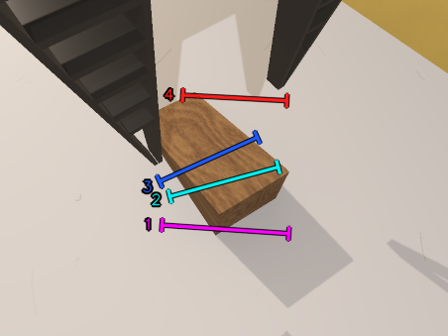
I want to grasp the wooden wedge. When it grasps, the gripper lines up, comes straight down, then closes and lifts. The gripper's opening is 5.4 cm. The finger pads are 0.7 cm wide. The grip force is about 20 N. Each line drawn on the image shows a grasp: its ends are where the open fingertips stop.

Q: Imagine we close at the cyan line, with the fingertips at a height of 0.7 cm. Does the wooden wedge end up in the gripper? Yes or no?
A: Yes
